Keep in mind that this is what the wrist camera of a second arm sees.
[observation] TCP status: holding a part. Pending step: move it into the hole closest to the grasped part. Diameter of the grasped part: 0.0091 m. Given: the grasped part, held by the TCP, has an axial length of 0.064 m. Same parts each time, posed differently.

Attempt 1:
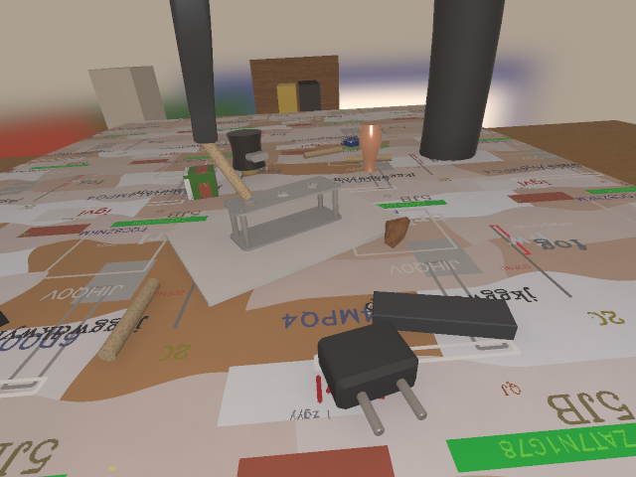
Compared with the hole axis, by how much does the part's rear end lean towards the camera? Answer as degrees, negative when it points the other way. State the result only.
-20

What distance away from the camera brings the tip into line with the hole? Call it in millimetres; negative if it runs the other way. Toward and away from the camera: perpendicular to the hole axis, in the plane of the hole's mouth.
-1.5
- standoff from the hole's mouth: 3.4 mm

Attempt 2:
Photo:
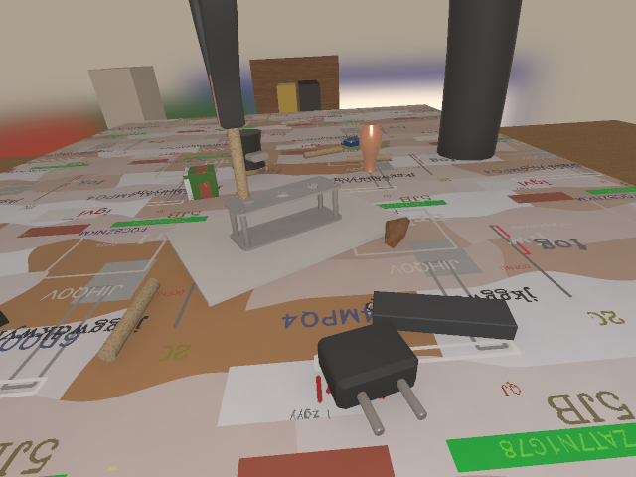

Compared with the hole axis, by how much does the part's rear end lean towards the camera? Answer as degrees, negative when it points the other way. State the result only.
0

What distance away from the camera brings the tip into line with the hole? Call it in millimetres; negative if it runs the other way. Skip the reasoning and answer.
0.4
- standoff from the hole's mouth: 6.1 mm

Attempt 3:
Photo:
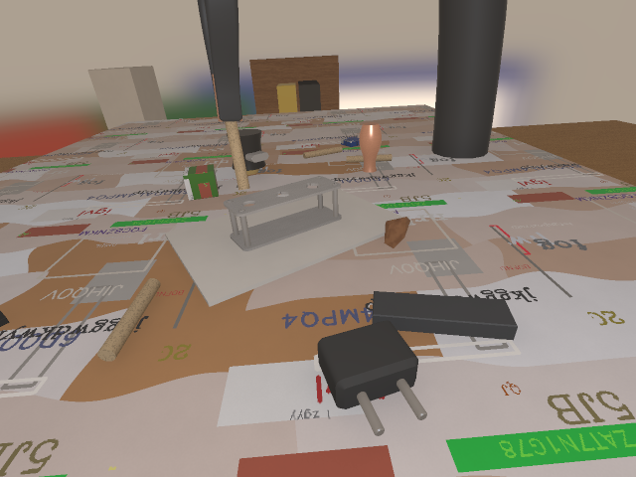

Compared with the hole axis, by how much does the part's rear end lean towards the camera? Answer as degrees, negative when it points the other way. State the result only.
-19

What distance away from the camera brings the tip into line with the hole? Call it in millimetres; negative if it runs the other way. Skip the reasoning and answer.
-10.5
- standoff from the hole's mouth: 8.6 mm

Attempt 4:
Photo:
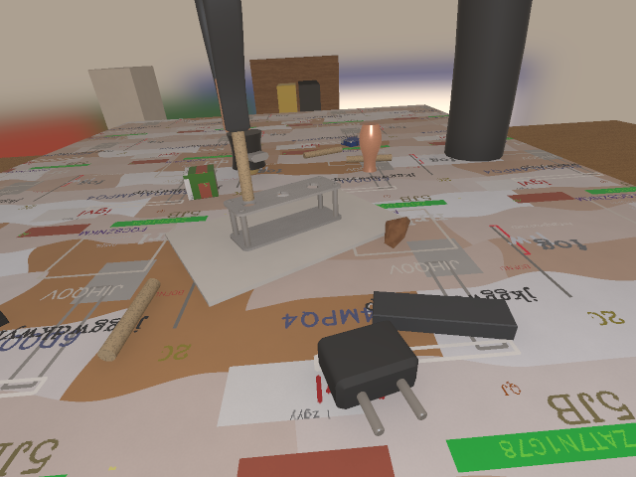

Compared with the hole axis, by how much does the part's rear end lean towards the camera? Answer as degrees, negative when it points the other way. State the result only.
0

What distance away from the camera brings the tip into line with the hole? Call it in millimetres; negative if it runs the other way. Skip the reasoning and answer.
0.0
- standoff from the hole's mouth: 3.6 mm

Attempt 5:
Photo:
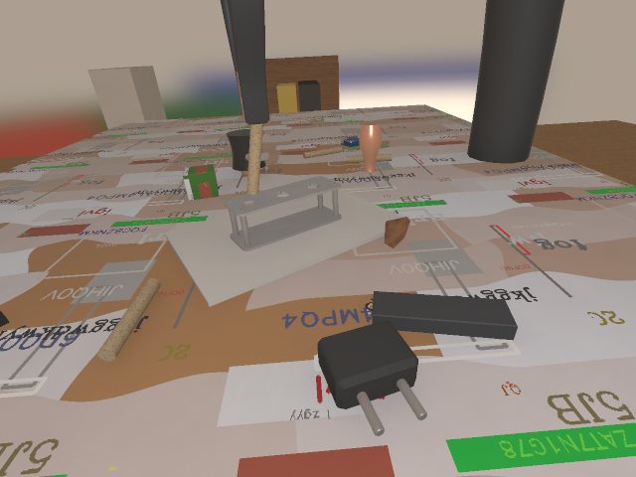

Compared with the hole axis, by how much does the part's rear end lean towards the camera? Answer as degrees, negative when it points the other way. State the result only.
-1

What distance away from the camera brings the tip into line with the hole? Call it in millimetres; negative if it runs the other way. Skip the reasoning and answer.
-1.0
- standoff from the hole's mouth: 8.2 mm

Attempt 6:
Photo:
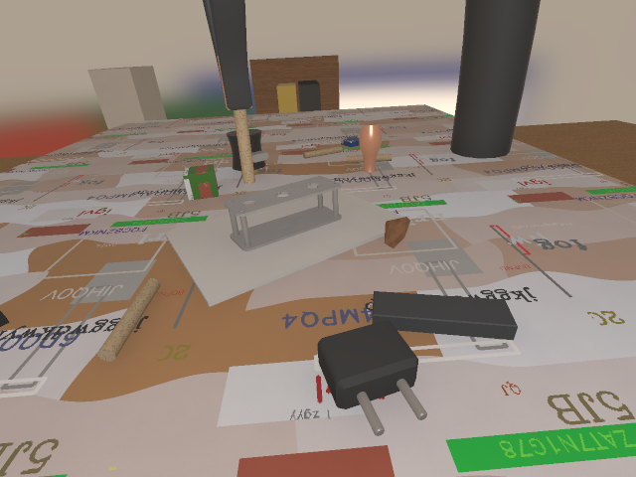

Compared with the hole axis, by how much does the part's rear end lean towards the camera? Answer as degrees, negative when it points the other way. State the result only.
-5
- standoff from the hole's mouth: 17.4 mm

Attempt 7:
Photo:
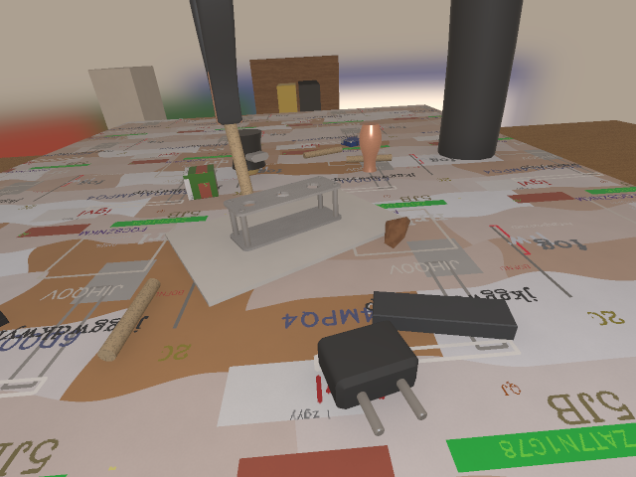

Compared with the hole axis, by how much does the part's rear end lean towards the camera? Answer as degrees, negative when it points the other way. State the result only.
-10

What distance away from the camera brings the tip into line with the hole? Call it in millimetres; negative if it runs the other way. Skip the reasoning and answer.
0.2
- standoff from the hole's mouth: 8.5 mm

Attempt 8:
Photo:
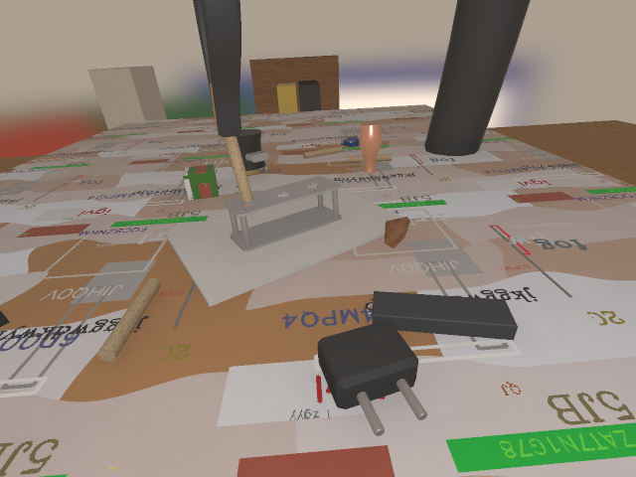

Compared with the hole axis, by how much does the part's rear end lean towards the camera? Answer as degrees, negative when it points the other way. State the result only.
-17

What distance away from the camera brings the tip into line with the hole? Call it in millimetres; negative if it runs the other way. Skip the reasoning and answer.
-2.0
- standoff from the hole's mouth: 1.6 mm
